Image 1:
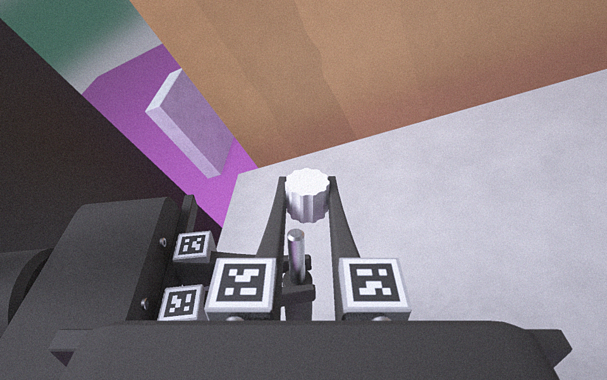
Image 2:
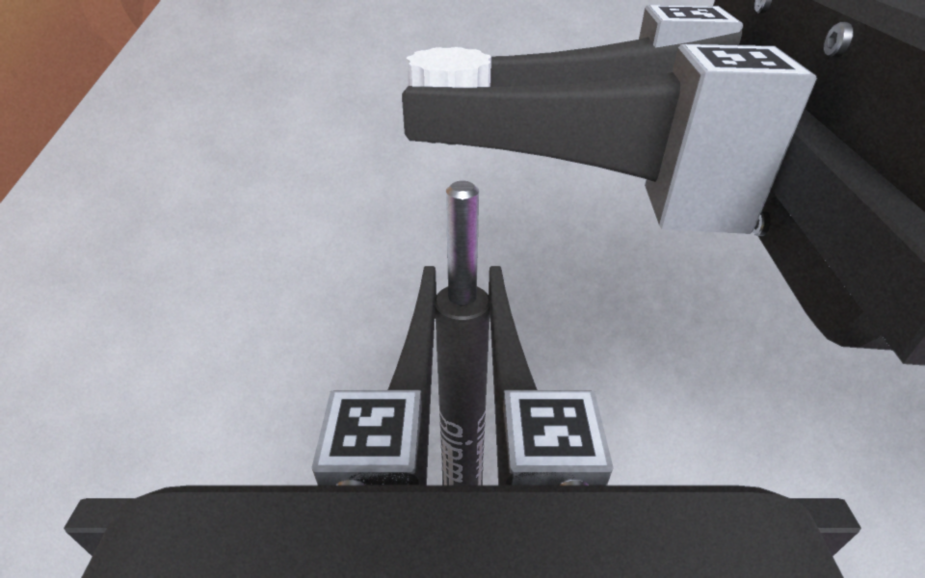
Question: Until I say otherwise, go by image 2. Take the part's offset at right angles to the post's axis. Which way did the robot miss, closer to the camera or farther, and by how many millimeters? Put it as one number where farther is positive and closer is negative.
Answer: +6 mm
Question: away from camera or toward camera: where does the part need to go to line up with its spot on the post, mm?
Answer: toward camera, 6 mm
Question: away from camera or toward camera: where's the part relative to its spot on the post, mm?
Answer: away from camera, 6 mm
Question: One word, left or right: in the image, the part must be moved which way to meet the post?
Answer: right
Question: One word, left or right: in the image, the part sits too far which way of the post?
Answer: left
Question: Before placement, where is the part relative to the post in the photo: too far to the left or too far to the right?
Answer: It's too far to the left.
